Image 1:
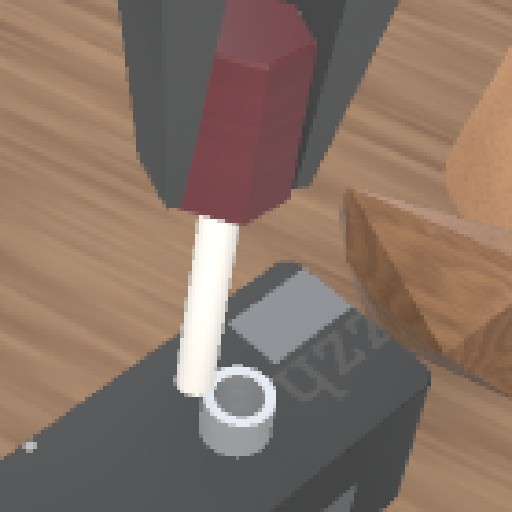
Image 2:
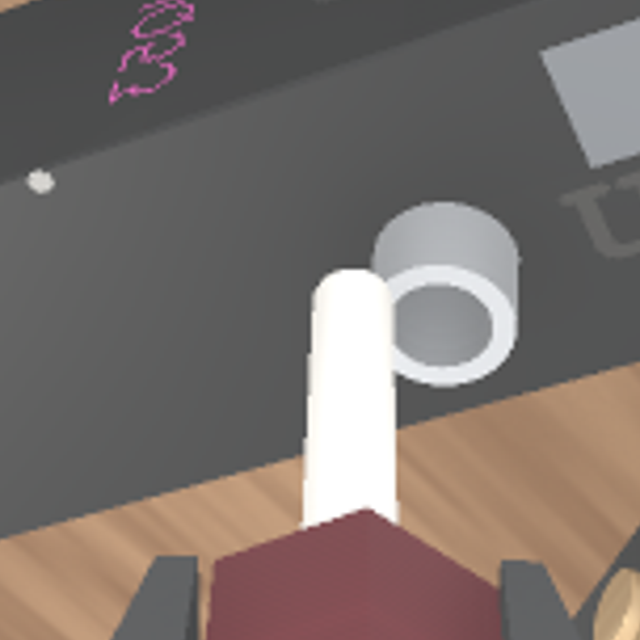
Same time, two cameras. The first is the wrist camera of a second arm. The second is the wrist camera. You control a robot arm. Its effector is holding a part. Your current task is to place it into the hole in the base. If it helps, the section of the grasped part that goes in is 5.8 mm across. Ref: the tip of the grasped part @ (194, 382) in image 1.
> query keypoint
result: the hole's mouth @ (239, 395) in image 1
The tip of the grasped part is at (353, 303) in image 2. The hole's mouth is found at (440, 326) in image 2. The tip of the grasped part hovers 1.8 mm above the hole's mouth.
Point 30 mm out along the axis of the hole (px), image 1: (261, 266)
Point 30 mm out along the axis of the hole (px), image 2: (414, 623)
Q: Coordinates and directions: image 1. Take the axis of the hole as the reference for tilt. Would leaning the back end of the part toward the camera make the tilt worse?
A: No
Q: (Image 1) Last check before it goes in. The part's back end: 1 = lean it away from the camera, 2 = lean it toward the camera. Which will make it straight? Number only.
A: 2
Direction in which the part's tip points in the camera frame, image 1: [-0.07, 0.78, 0.63]
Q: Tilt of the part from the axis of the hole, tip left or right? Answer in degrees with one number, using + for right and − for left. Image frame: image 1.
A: 0
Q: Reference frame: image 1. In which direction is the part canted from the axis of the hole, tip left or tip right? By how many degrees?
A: 0 degrees
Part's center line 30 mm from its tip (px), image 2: (349, 553)
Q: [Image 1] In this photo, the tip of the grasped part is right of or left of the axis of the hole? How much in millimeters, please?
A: Left, 7 mm
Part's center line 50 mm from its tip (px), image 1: (235, 113)
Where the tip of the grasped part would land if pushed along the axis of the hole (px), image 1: (193, 389)
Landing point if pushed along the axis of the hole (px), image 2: (355, 288)
